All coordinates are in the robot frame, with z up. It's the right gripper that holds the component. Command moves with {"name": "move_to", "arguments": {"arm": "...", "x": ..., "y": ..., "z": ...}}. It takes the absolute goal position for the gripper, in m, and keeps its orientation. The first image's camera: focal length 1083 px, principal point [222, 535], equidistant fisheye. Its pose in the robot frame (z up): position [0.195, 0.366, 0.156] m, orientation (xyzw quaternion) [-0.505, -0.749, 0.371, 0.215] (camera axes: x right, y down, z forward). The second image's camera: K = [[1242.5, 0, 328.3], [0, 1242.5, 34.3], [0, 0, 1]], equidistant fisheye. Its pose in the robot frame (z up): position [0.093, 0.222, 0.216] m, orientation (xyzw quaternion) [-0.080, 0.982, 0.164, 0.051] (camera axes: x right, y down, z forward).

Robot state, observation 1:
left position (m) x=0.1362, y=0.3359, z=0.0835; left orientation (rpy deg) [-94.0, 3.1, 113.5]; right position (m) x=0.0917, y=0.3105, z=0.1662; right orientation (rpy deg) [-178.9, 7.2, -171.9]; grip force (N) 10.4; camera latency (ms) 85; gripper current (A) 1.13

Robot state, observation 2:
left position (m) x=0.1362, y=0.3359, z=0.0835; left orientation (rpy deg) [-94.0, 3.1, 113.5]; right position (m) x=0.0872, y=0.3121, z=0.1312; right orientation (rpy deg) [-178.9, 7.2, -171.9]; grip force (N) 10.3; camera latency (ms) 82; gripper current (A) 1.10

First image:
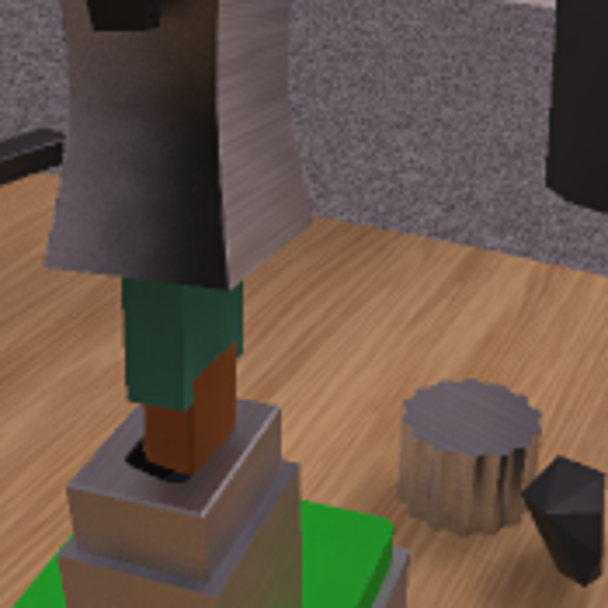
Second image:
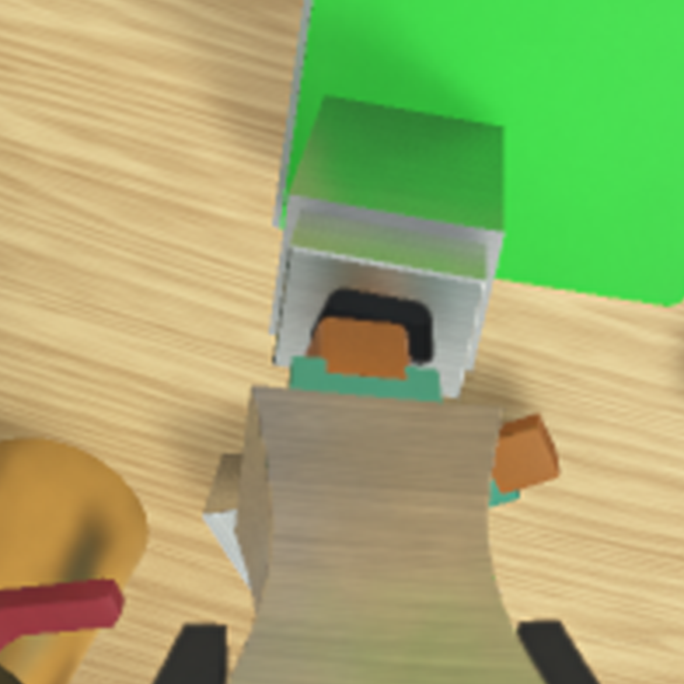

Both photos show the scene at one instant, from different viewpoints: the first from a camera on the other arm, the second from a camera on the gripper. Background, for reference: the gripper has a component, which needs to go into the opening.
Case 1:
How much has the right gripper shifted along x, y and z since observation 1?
x=-0.0045, y=0.0016, z=-0.0350

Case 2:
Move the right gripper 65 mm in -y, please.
{"name": "move_to", "arguments": {"arm": "right", "x": 0.0872, "y": 0.2471, "z": 0.1312}}
